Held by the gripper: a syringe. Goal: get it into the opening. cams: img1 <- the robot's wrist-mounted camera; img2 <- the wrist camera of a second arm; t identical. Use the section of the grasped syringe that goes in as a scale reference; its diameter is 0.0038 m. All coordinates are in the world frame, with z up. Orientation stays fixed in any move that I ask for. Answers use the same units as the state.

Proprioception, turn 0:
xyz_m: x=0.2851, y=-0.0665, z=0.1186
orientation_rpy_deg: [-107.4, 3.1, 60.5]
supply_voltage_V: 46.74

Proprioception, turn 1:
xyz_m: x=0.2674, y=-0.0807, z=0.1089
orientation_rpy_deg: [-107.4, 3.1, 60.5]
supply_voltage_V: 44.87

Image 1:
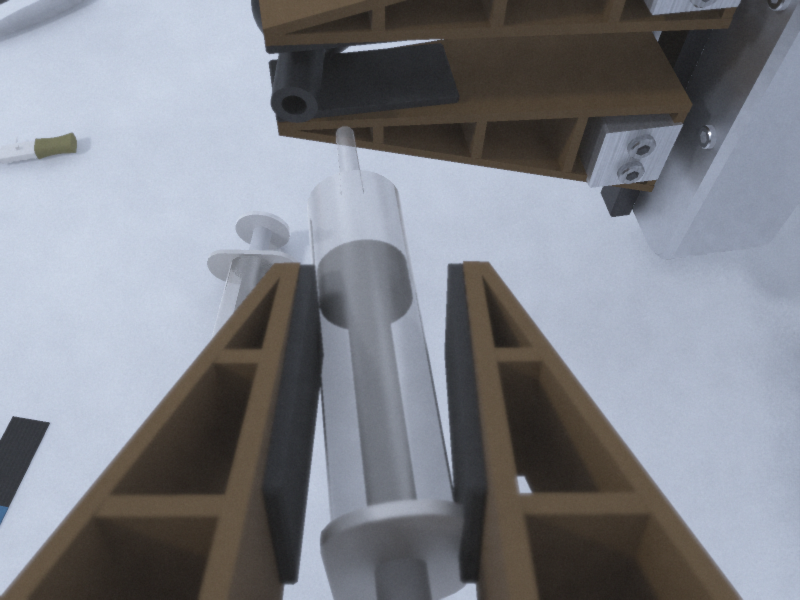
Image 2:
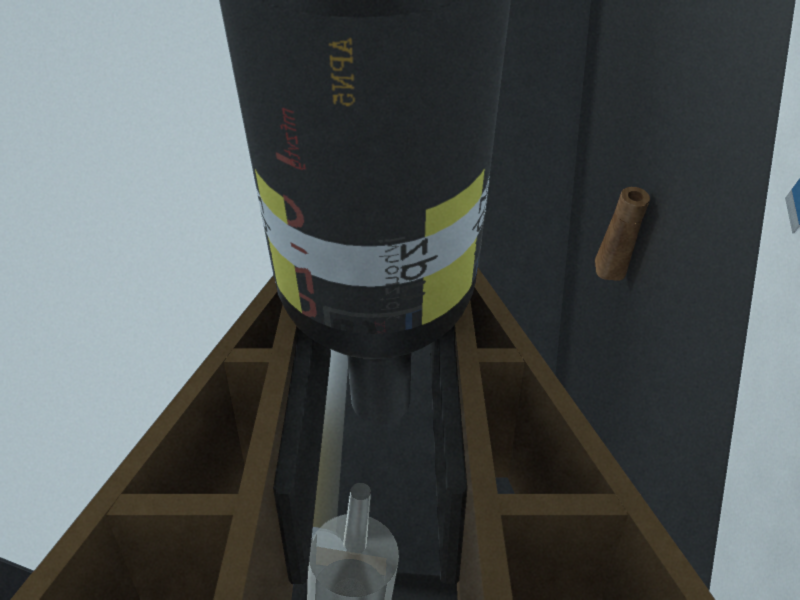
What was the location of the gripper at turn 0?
x=0.2851, y=-0.0665, z=0.1186
